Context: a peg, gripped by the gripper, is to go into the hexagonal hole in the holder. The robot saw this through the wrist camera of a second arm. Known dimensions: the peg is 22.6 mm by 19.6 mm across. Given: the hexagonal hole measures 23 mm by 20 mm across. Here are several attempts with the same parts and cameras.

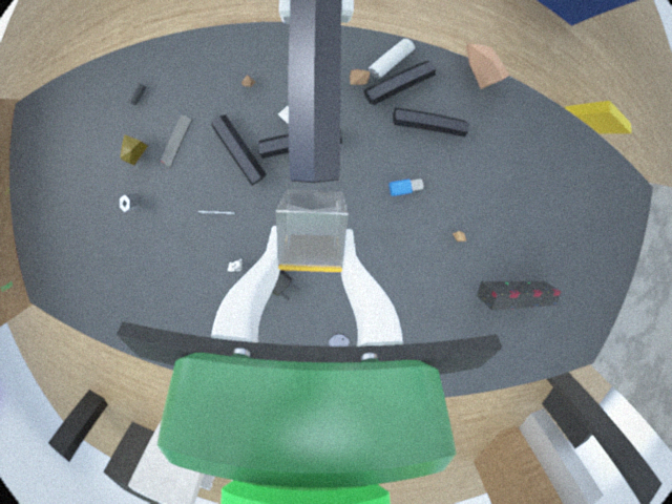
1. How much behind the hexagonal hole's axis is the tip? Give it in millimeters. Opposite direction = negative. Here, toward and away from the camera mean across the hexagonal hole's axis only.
4.7
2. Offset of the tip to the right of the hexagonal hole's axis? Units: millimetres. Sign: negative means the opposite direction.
0.4
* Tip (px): (315, 178)
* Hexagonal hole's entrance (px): (313, 199)

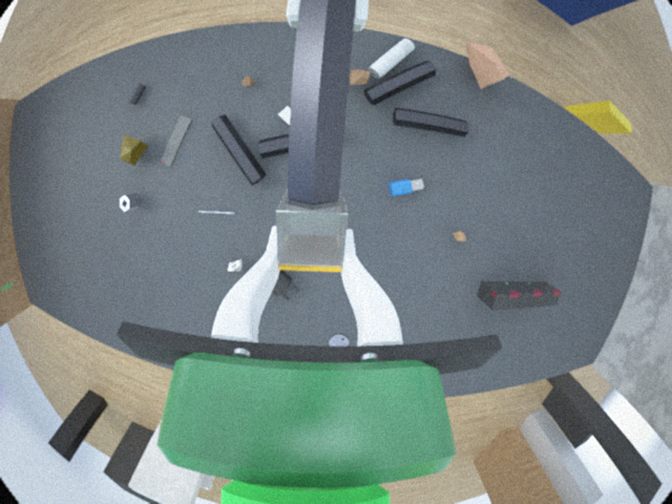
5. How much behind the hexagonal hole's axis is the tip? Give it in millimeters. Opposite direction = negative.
0.0
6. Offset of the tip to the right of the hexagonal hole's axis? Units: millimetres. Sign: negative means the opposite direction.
0.0
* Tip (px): (313, 196)
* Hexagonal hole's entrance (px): (313, 199)

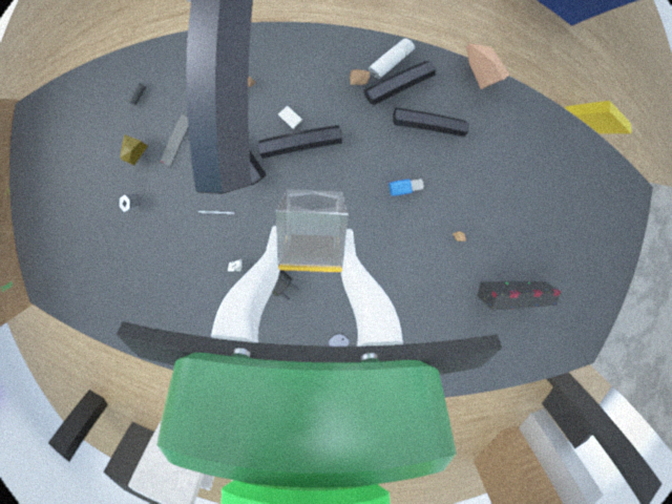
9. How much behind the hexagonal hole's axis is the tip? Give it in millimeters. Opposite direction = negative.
-6.9
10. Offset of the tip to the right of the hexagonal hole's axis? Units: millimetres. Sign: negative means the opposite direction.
-34.3
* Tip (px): (224, 184)
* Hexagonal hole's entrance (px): (313, 199)

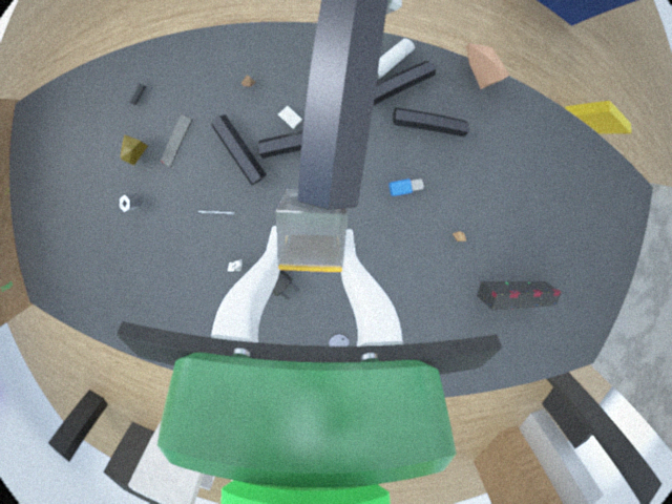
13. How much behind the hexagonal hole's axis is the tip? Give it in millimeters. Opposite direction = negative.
-15.6
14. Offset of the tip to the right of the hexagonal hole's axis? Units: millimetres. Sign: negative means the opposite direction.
5.1
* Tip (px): (327, 199)
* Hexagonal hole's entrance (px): (313, 199)

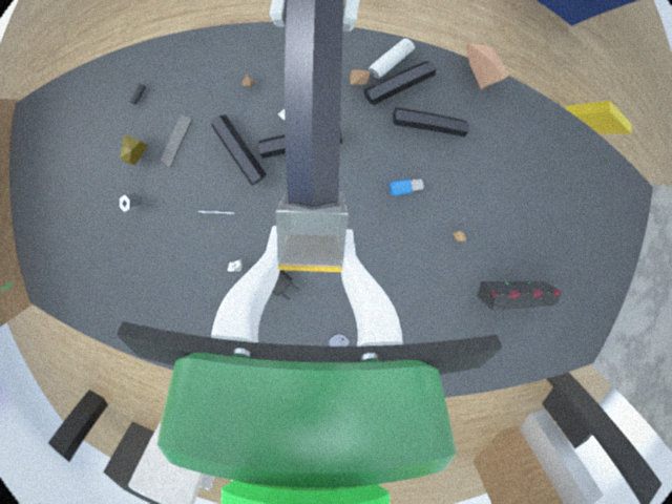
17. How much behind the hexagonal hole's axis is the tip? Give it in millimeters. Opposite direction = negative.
-0.1
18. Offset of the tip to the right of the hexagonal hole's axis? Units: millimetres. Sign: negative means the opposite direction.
0.0
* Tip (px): (313, 197)
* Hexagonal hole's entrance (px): (313, 199)

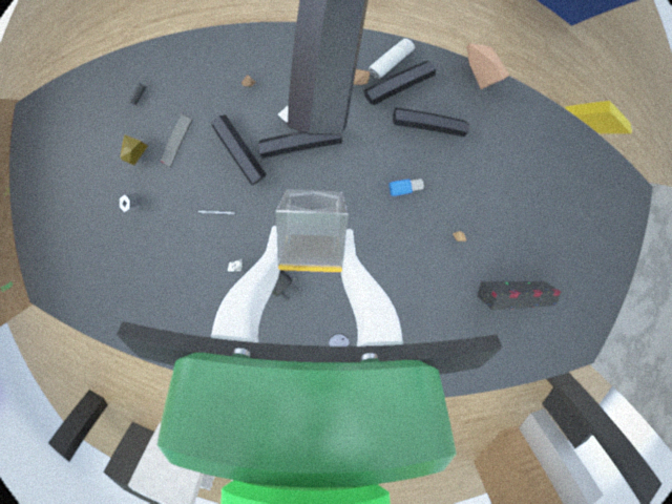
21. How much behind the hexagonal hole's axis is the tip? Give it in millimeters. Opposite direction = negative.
-4.4
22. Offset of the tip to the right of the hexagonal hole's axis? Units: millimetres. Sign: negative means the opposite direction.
0.1
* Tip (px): (317, 127)
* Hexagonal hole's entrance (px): (313, 199)

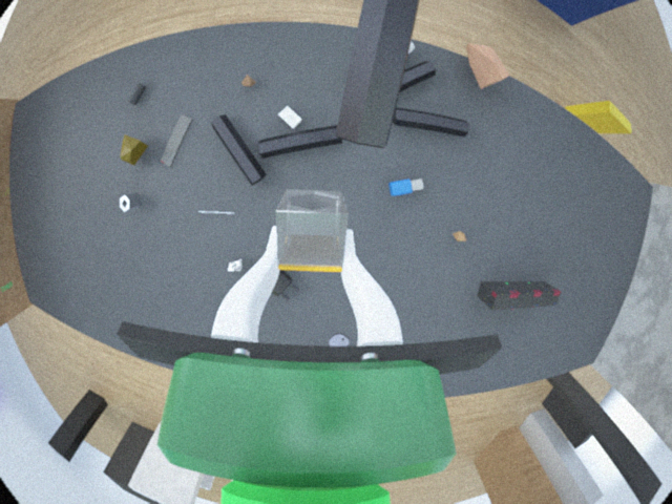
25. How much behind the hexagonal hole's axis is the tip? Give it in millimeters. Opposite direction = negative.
6.4
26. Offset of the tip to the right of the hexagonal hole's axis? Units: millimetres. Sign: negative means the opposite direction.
17.8
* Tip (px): (362, 141)
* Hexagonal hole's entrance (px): (313, 199)

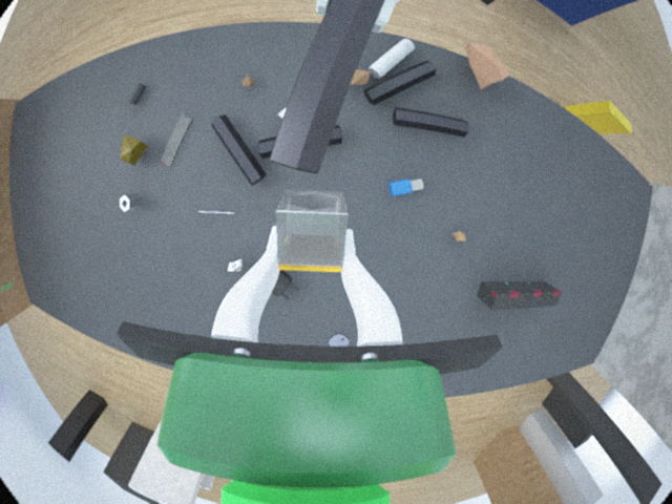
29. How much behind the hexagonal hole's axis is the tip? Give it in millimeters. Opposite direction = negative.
3.8
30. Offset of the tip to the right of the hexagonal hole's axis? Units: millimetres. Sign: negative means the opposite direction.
-8.7
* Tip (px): (292, 166)
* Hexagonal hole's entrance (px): (313, 199)
